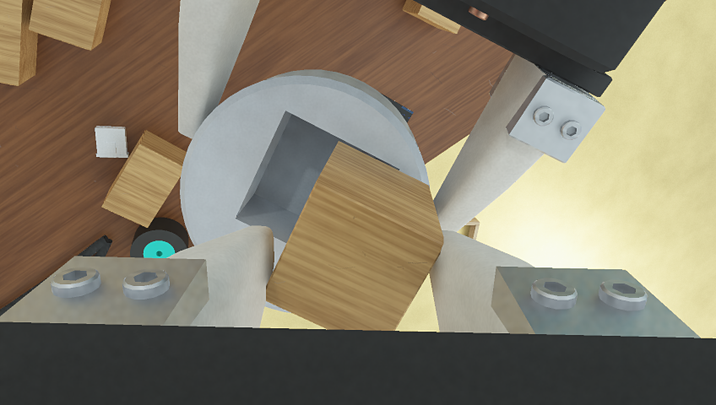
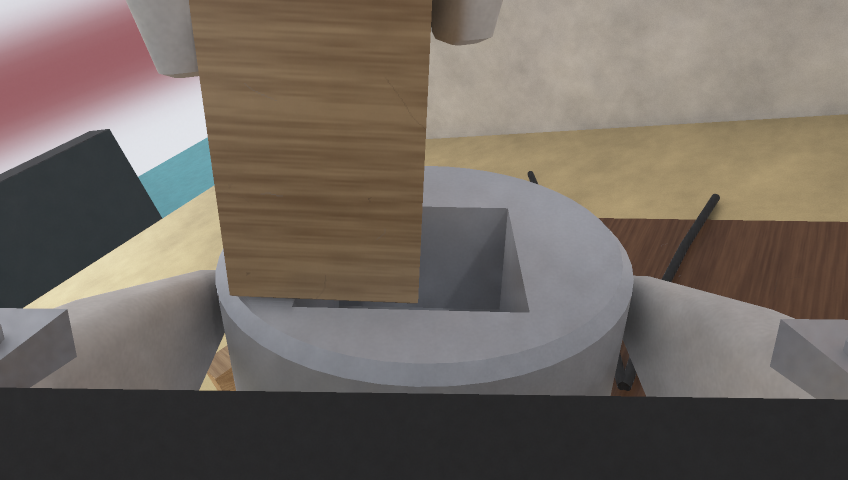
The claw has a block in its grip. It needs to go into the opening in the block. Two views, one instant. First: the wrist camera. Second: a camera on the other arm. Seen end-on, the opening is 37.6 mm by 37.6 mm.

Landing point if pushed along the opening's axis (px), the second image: [337, 258]
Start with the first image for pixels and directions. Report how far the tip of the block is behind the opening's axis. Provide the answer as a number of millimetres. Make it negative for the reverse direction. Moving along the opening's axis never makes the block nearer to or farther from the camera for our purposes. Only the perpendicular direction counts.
0
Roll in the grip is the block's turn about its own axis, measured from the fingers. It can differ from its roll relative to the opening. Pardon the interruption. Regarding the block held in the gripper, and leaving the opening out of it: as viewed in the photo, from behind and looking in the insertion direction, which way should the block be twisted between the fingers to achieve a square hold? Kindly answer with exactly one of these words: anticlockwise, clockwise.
anticlockwise
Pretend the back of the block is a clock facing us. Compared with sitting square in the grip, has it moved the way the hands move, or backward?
It has moved the way the hands move, 24.5°.
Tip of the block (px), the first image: [361, 205]
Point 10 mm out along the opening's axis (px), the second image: [415, 201]
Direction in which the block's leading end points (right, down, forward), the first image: [0.06, -0.29, 0.95]
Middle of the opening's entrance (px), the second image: [415, 250]
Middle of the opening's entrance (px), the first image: [315, 194]
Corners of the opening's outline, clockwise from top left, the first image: [285, 110], [399, 169], [343, 270], [235, 218]
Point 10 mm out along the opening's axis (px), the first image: [311, 204]
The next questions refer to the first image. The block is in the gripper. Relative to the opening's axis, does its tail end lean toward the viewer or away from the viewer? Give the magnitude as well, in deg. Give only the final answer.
Toward, 0.7 degrees
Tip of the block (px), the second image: [337, 253]
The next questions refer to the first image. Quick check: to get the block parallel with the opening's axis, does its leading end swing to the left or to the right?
Left
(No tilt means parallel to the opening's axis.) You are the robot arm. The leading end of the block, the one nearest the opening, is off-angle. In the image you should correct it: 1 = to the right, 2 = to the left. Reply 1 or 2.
2
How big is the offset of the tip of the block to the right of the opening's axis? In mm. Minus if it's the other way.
14
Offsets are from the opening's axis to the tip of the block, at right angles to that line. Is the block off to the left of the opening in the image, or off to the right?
It's off to the right.
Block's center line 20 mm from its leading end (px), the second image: [333, 148]
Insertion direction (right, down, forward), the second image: [-0.01, 0.88, 0.48]
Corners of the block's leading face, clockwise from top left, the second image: [273, 213], [420, 219], [417, 305], [230, 297]
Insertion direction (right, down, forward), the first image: [0.03, -0.31, 0.95]
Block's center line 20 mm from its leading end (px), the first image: [358, 228]
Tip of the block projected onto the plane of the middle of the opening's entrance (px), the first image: [362, 204]
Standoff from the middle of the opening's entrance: 1 mm
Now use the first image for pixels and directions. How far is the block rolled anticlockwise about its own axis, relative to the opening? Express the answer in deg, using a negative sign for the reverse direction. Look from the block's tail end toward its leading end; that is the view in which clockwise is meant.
1.3
